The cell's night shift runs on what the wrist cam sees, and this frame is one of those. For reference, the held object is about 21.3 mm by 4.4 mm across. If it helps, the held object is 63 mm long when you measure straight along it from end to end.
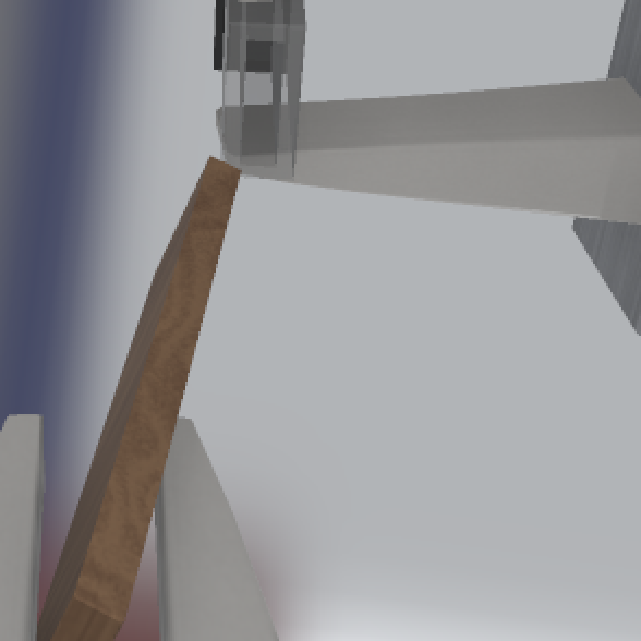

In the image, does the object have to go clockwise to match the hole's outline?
No.
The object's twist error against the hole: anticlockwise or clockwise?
The twist error is clockwise.
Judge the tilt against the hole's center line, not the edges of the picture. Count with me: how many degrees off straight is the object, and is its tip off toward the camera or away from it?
7.9 degrees, away from the camera.
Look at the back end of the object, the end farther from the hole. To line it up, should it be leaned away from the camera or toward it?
Away
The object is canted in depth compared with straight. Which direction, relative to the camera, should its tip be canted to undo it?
Toward the camera
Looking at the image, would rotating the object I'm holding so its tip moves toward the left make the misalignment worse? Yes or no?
No
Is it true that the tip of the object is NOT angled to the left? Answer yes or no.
yes
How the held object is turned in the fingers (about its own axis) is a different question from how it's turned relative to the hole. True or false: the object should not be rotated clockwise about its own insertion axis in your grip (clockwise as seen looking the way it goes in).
True
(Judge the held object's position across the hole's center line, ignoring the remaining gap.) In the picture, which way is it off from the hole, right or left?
left
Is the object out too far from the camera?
Yes
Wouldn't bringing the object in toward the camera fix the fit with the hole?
Yes
